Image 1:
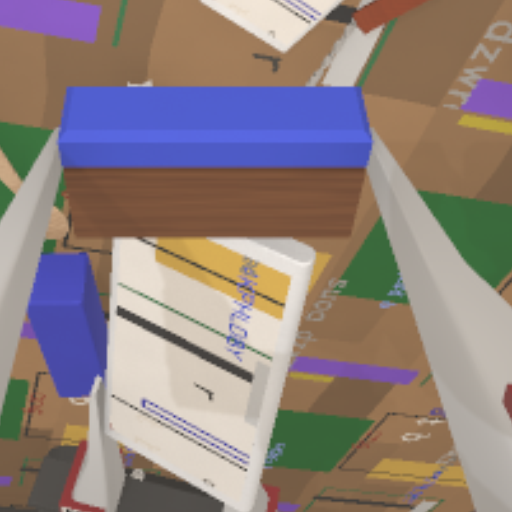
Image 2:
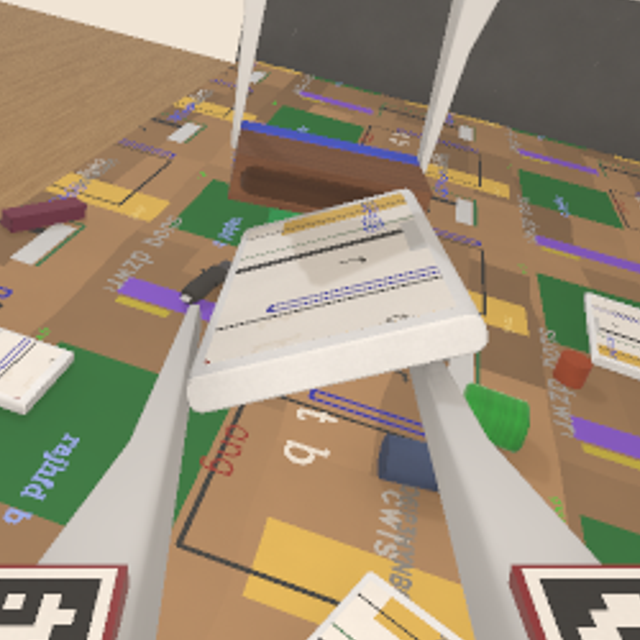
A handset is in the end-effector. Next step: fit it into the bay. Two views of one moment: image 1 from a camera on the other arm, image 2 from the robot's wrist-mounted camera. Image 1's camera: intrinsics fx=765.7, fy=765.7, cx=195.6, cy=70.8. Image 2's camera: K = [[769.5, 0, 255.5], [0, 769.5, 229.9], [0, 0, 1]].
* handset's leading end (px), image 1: (212,213)
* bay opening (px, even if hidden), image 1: (212,210)
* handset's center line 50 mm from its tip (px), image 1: (193,346)
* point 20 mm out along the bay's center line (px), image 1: (211,258)
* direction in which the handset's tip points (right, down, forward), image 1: [0.10, -0.84, -0.53]
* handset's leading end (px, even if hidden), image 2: (327,219)
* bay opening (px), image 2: (329,196)
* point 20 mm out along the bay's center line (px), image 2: (333,224)
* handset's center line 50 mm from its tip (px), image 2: (329,268)
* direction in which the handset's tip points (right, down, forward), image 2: [0.08, -0.25, 0.96]
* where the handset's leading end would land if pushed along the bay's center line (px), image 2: (326,209)
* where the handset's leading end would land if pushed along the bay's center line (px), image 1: (212,195)
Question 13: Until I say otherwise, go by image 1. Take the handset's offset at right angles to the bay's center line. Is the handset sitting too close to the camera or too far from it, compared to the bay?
Too far
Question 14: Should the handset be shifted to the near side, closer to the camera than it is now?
Yes
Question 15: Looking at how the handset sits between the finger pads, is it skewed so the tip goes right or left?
right
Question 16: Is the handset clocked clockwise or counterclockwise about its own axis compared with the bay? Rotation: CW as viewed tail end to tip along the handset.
counterclockwise
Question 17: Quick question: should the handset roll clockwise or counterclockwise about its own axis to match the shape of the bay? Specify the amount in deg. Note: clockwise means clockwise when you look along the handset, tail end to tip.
clockwise, 28°
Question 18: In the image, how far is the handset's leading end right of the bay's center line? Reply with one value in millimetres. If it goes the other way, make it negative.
0.0
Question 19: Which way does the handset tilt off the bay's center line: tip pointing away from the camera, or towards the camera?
away
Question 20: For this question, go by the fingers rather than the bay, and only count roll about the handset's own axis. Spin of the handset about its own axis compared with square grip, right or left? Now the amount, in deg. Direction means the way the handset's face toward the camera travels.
left, 15°
